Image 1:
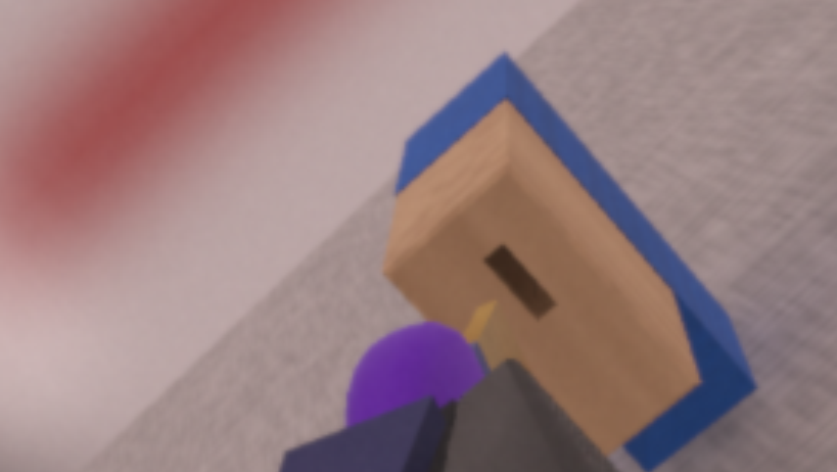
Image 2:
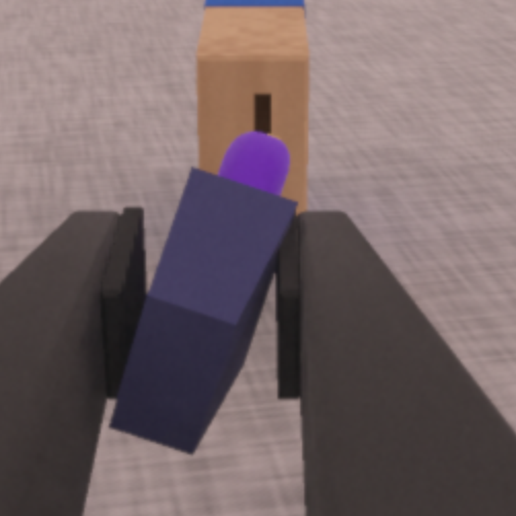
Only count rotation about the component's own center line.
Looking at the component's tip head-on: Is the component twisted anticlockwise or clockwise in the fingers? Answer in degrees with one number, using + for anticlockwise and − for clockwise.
17
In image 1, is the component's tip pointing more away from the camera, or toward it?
away
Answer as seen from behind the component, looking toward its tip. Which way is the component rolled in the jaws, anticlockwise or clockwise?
clockwise
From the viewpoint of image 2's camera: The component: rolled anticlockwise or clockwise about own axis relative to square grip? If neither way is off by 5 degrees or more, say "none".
clockwise
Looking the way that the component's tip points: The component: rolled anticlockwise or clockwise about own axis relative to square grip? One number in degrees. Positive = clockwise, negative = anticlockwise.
17
